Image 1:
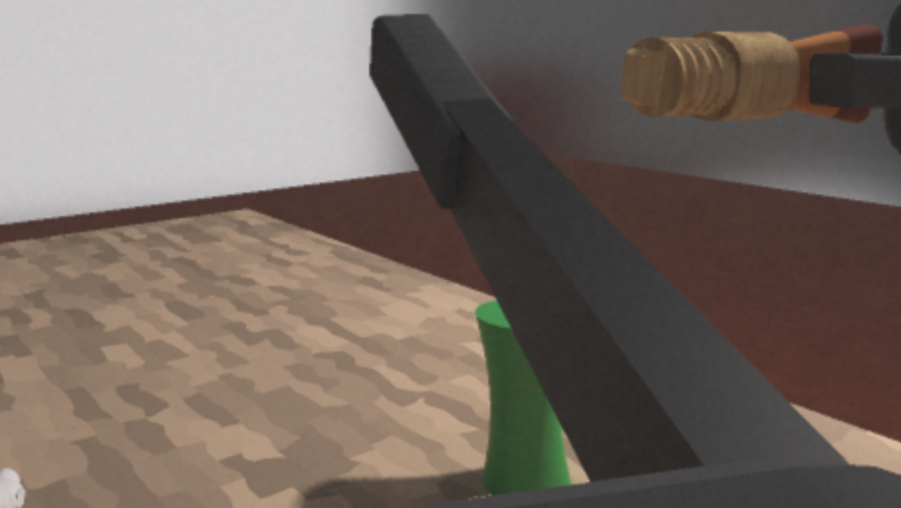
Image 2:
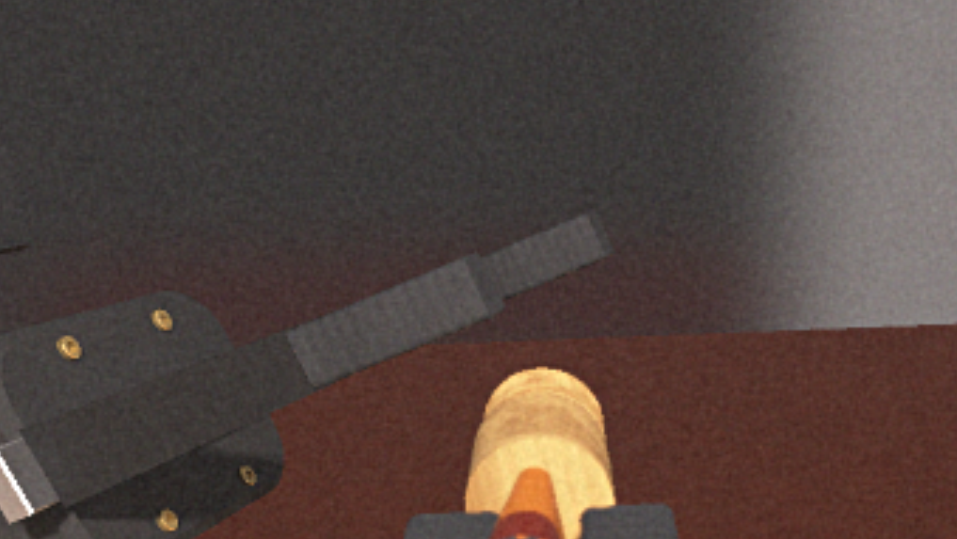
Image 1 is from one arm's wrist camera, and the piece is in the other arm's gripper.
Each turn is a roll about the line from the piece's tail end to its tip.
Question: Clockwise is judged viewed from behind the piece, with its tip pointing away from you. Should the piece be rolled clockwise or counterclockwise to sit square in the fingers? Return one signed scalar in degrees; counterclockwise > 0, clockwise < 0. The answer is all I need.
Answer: -9
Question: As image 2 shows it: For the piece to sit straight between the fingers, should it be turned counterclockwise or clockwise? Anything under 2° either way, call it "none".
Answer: clockwise
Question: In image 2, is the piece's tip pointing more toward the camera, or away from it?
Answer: away
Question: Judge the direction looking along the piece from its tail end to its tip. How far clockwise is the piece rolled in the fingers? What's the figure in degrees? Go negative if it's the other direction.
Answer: -9
